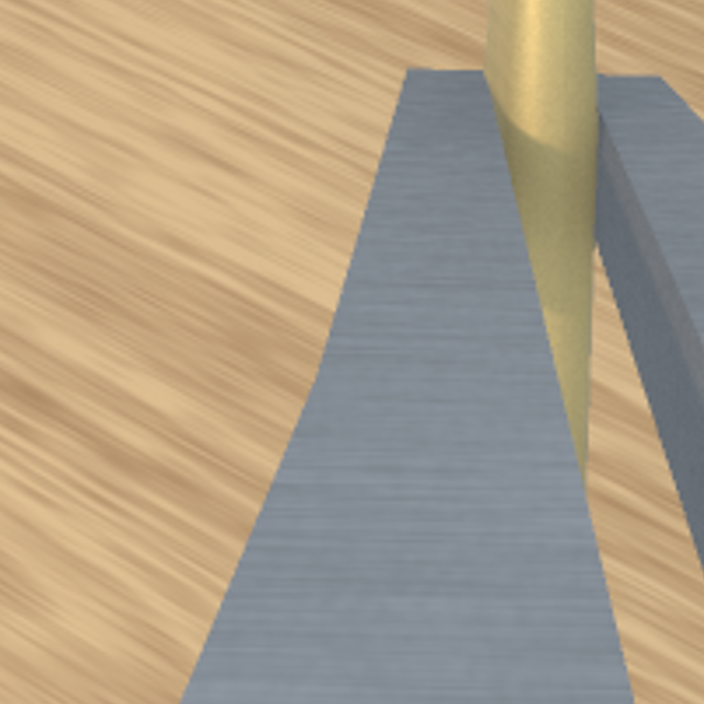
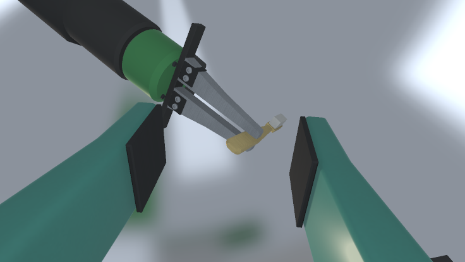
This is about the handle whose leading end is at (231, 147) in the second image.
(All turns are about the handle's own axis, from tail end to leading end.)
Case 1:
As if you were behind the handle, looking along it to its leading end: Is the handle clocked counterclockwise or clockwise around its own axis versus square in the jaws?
counterclockwise
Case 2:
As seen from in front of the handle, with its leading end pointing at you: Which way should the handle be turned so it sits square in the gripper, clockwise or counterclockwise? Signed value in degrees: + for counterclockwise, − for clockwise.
8
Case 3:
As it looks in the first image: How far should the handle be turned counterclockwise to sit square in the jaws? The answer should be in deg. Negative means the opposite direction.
-8
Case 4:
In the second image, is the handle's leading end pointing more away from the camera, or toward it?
toward
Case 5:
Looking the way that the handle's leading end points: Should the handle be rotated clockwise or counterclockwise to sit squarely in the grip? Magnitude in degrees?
clockwise, 8 degrees
